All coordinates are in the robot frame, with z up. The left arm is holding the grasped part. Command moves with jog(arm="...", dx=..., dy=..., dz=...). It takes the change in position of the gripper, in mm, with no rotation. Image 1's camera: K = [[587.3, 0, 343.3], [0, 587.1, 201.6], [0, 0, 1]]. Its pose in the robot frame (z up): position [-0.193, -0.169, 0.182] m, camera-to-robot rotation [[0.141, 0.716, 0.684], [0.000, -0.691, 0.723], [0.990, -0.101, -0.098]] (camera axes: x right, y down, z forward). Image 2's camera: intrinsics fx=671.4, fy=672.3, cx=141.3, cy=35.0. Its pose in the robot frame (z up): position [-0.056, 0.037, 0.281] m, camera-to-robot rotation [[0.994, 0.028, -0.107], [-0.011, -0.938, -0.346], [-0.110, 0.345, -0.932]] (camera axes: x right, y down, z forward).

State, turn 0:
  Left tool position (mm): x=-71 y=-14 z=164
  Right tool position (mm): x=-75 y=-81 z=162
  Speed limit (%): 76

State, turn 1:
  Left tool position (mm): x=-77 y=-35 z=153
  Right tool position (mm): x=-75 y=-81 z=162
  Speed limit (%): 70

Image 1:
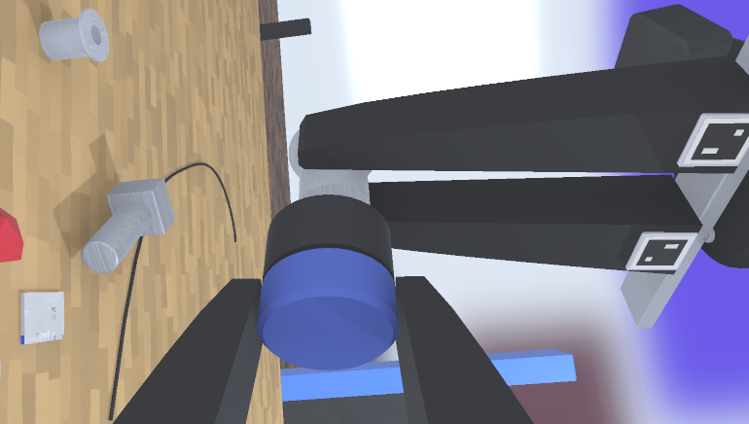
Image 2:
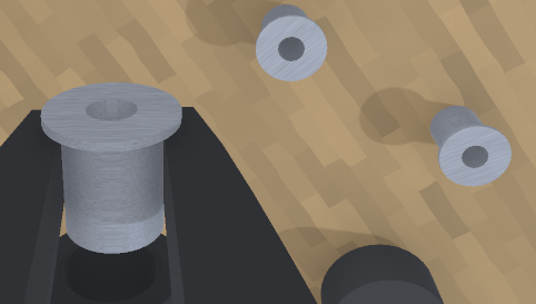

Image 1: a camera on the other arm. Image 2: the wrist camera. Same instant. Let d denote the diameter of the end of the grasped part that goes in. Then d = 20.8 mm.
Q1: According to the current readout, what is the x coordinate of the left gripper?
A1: -77
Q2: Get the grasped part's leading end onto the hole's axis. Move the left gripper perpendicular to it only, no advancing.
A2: jog(arm="left", dx=-1, dy=0, dz=-1)
